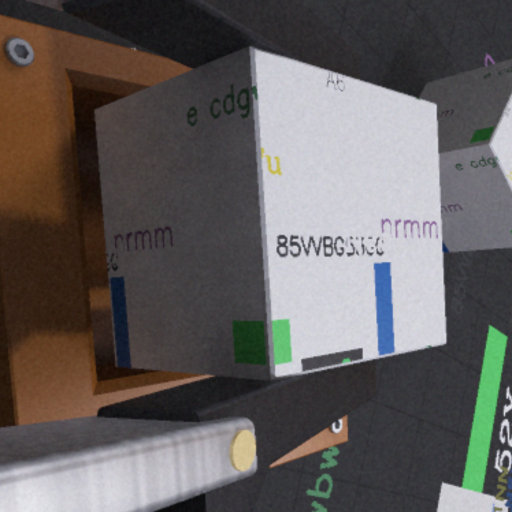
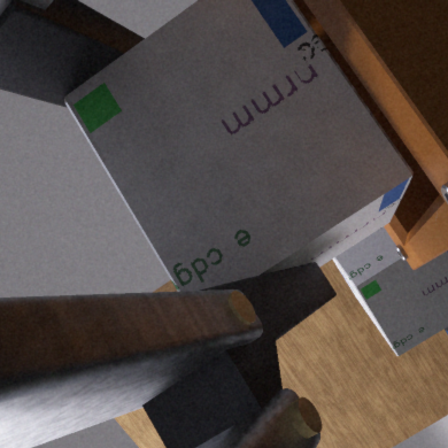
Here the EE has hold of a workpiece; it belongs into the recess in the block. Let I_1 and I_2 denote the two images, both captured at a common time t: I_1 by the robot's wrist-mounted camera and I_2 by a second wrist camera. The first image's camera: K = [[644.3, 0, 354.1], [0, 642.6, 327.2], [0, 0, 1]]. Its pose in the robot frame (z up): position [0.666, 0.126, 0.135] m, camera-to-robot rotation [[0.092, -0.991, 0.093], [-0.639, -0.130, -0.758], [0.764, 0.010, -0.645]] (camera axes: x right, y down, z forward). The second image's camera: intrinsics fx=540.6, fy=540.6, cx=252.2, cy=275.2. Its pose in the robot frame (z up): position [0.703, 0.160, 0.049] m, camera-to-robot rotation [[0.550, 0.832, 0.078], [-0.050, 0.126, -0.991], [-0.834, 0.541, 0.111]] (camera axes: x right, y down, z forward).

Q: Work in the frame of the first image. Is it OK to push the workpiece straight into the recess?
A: Yes. It's lined up and straight, so slide it straight in.
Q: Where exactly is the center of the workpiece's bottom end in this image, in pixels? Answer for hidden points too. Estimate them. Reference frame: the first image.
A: (207, 241)
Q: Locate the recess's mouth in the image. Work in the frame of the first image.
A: (211, 237)
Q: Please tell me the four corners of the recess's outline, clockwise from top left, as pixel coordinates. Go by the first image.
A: (77, 82), (294, 126), (307, 347), (102, 382)
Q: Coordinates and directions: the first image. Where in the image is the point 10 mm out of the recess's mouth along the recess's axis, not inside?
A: (243, 233)
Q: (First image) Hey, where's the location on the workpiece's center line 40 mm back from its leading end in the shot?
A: (360, 222)
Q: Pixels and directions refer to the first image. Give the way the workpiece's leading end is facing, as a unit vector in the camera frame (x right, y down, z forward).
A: [-0.76, -0.01, 0.65]
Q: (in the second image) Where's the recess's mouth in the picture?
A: (340, 115)
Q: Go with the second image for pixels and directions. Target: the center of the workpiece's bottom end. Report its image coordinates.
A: (337, 110)
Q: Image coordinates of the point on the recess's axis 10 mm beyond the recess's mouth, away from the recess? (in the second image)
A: (298, 143)
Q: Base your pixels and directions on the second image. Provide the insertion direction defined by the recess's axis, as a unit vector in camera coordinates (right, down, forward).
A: [0.83, -0.54, -0.11]
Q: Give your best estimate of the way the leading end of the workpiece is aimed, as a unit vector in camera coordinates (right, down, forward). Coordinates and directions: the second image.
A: [0.83, -0.54, -0.11]
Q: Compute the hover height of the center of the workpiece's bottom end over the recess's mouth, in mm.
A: 0.2 mm
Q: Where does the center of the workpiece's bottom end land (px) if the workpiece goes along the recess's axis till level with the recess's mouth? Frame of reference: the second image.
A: (338, 110)
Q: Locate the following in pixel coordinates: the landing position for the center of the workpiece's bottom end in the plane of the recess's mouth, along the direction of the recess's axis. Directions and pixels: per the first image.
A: (207, 241)
